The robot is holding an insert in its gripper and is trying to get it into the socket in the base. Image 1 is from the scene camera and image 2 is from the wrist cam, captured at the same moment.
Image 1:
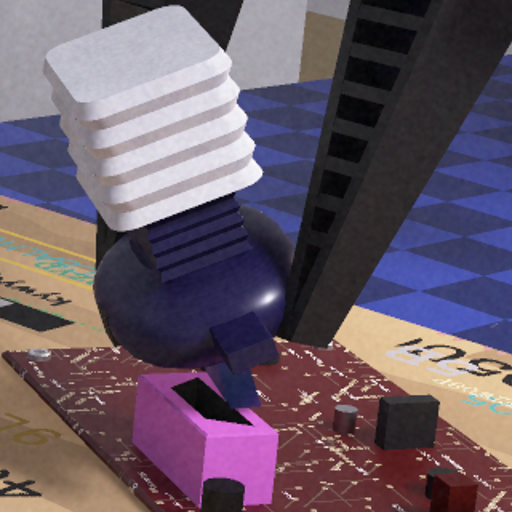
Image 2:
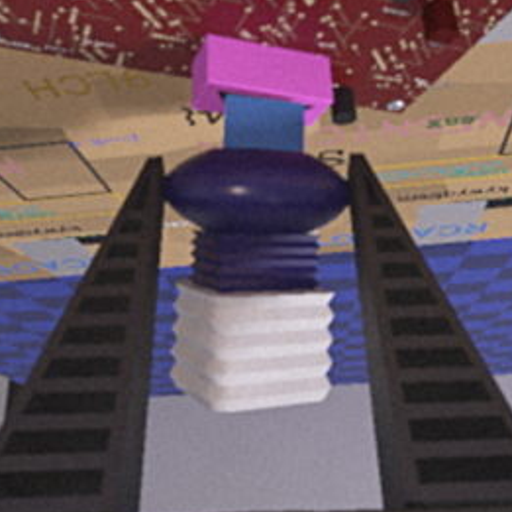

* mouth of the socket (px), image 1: (206, 402)
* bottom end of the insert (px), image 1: (231, 386)
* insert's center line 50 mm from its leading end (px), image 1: (151, 122)
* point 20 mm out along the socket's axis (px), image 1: (218, 286)
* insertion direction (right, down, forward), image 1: [-0.08, 0.95, 0.30]
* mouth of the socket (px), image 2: (262, 106)
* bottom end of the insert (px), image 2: (261, 99)
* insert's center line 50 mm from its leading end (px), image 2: (251, 331)
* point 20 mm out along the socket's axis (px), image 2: (266, 186)
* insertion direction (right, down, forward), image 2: [-0.06, -0.88, 0.48]
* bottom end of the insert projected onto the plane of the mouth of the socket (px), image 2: (261, 93)
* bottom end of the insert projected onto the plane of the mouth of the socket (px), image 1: (230, 396)
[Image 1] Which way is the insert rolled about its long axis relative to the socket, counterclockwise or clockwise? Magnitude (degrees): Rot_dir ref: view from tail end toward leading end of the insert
clockwise, 6.7 degrees
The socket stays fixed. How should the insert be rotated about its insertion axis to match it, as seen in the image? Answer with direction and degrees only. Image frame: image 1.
counterclockwise 6.7 degrees
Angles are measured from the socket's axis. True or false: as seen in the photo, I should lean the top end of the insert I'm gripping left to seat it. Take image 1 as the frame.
False
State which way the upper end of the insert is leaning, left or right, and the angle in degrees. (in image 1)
Left, 19.5 degrees
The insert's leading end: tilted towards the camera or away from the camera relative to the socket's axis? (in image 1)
away
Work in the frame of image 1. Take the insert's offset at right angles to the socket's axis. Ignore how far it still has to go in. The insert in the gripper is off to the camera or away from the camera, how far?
Away from the camera, 4 mm.
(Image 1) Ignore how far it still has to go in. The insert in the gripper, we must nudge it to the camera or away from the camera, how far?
To the camera, 4 mm.
